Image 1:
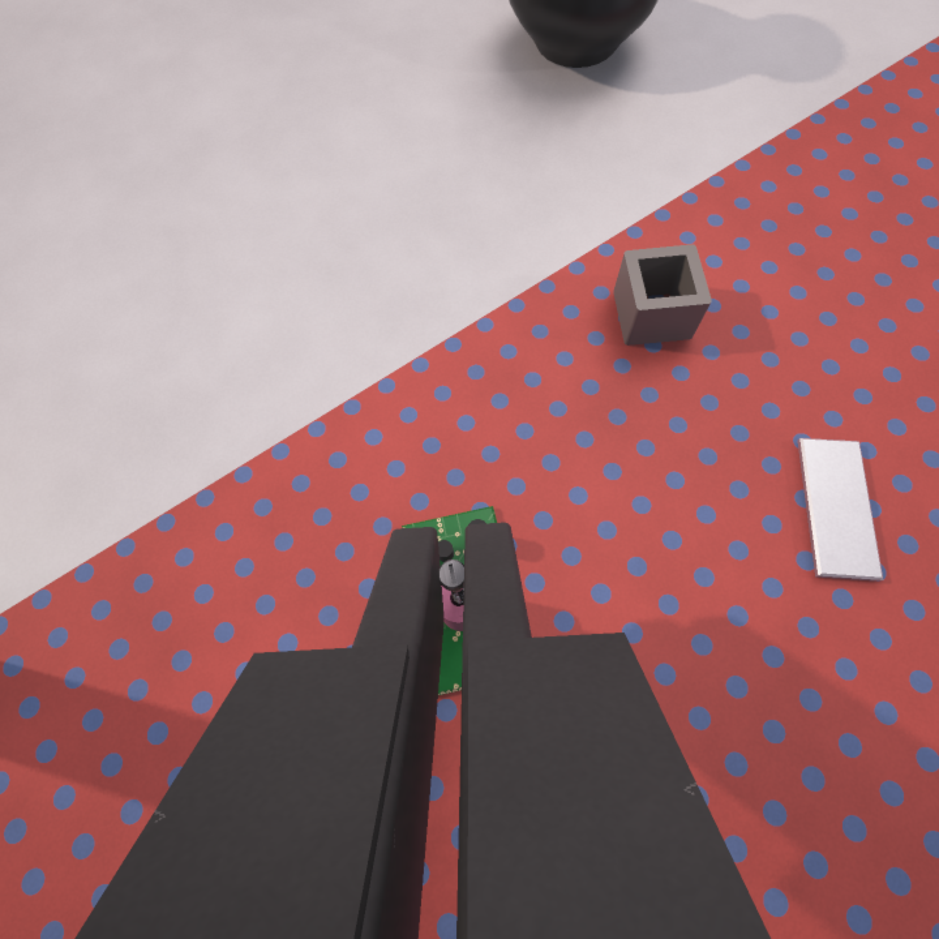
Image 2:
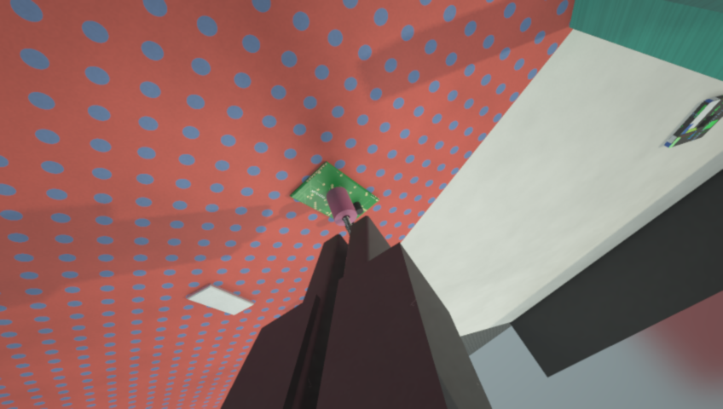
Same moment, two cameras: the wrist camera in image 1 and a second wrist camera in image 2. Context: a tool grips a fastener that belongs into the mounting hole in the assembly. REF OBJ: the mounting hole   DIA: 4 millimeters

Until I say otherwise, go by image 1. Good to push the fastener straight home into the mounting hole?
Yes. It's lined up and straight, so guide it straight in.
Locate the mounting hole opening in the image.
[458, 597]
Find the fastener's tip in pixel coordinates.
[459, 596]
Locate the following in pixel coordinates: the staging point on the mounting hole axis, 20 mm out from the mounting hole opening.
[453, 580]
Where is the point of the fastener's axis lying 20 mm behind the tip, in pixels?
[454, 578]
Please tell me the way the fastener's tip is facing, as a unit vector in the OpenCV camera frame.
[0.04, 0.38, 0.93]
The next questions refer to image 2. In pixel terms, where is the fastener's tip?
[345, 218]
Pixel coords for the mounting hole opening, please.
[345, 218]
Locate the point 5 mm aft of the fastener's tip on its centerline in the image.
[348, 226]
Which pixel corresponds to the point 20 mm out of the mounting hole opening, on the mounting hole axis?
[359, 251]
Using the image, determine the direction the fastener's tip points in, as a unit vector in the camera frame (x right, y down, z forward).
[-0.34, -0.68, 0.65]
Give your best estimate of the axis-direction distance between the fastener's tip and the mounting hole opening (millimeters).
0 mm
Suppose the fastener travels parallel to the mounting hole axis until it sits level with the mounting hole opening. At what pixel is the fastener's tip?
[345, 218]
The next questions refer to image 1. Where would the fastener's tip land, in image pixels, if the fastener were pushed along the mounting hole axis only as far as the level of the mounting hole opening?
[459, 597]
